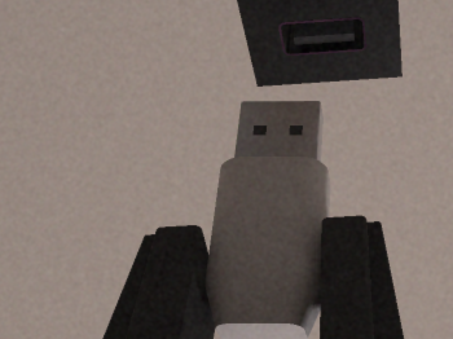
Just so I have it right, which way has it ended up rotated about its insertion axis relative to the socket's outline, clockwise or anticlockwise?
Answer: Clockwise
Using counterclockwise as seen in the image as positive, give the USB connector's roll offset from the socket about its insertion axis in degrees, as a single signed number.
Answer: -2
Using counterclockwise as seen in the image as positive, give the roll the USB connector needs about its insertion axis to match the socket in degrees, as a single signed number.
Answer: 2
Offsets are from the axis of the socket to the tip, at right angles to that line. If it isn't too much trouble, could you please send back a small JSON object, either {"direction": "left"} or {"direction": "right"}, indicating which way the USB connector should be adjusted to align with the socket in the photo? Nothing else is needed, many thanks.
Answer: {"direction": "right"}
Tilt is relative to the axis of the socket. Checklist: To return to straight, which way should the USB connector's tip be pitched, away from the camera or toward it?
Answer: The tip should be pitched 13° away from the camera.
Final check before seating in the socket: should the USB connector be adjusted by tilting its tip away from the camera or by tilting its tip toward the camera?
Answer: It should be adjusted by tilting its tip 13° away from the camera.
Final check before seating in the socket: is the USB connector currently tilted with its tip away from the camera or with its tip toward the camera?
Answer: It is tilted with its tip 13° toward the camera.
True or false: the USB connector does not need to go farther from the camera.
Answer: True
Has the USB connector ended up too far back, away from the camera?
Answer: Yes
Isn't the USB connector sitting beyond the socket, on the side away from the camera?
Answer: Yes
